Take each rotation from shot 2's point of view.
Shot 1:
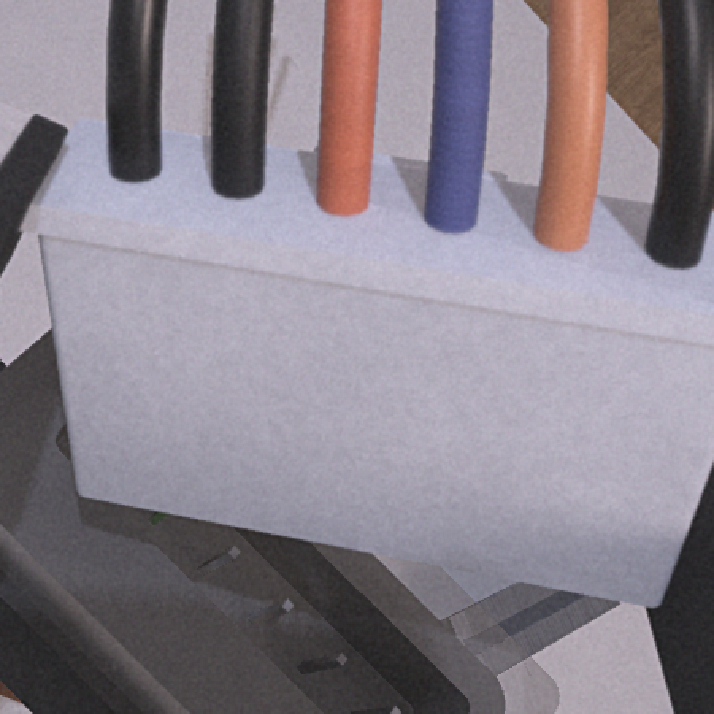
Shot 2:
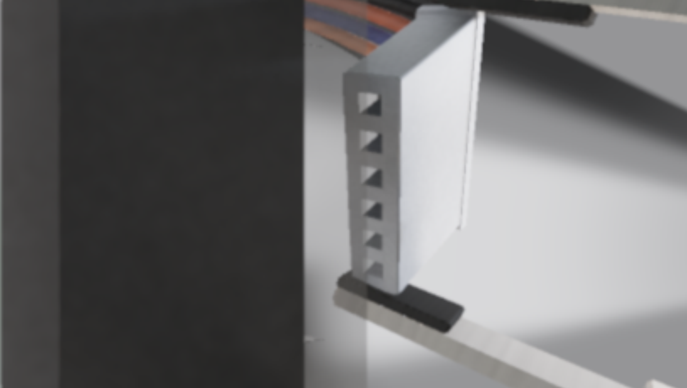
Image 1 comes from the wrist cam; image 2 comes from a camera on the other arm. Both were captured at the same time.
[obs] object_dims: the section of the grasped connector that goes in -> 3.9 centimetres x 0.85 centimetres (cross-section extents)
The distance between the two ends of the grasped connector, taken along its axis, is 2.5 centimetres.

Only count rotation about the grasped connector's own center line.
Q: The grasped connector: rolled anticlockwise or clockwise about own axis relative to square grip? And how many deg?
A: anticlockwise, 8 deg
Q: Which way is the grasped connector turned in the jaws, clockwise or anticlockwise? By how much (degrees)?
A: anticlockwise, 8 deg
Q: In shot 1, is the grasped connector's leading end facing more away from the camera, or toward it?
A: away
